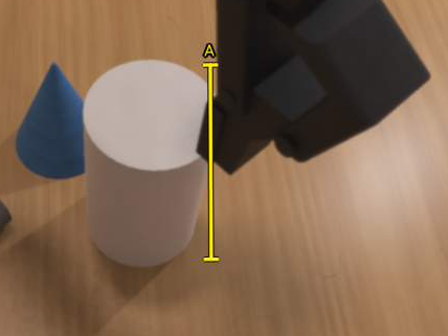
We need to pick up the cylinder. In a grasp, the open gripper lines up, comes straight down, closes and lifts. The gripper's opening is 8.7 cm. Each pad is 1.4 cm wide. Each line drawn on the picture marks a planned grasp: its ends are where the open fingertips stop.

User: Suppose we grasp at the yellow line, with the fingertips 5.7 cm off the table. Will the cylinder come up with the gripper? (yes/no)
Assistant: no
